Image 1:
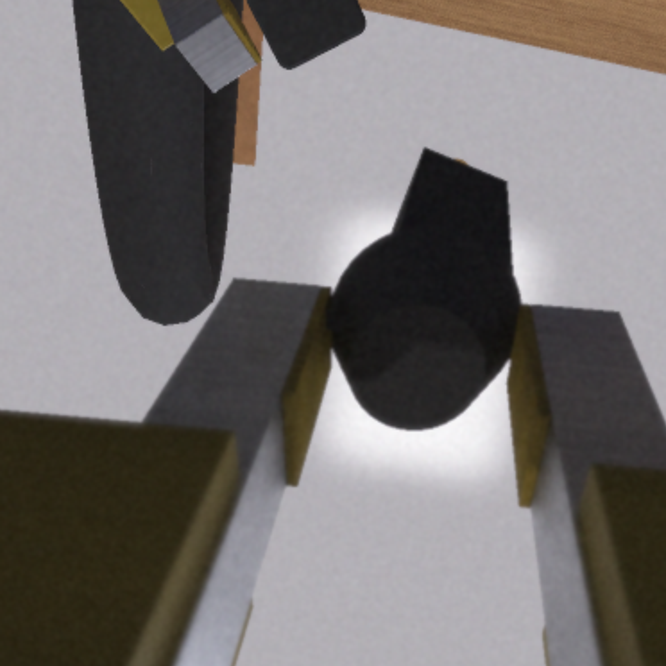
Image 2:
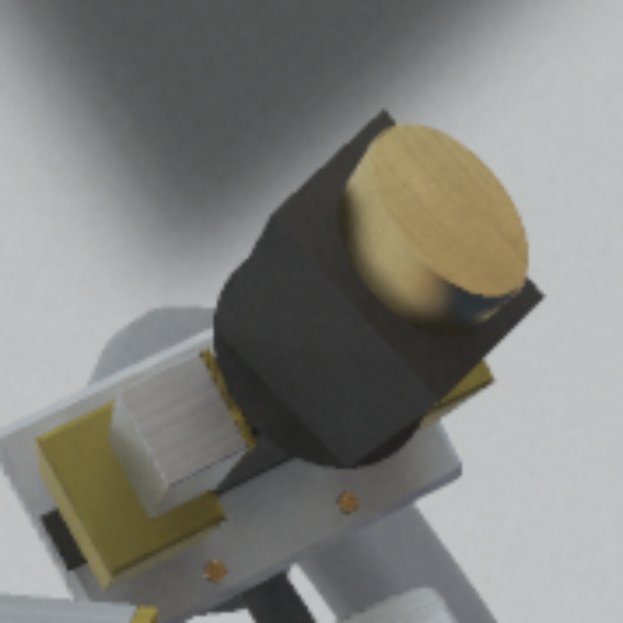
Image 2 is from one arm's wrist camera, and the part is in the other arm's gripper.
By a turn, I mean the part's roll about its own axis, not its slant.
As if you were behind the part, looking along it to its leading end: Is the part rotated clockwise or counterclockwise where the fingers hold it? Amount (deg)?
clockwise, 17°

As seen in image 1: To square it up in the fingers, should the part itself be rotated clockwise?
no

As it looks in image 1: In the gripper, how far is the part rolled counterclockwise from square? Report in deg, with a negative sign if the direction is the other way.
-17
